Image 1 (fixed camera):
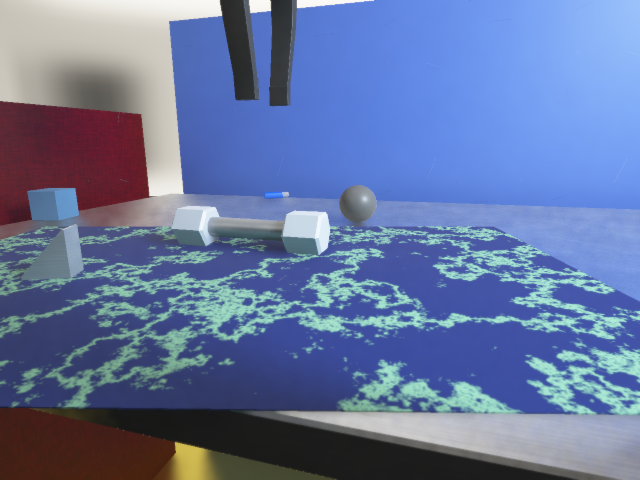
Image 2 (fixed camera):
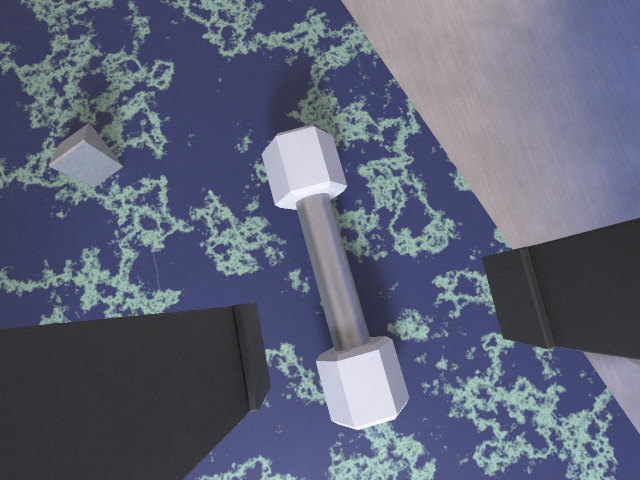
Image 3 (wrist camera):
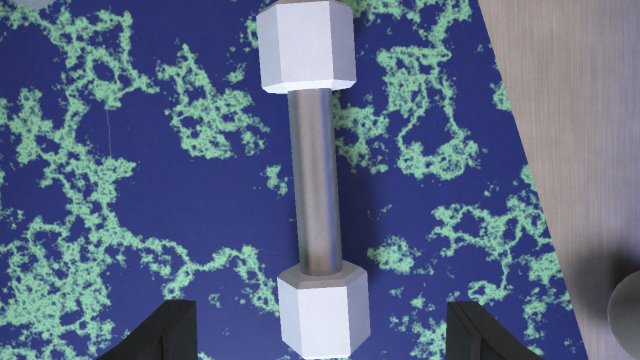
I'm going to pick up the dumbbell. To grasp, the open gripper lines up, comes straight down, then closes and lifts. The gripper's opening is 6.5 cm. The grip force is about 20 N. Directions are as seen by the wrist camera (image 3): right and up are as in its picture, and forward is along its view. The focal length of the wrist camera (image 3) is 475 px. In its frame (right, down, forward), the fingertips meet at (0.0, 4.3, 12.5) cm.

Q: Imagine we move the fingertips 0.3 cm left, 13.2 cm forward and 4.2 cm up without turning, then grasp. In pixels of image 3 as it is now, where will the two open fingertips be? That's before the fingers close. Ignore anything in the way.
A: (254, 181) and (374, 182)

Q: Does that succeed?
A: No
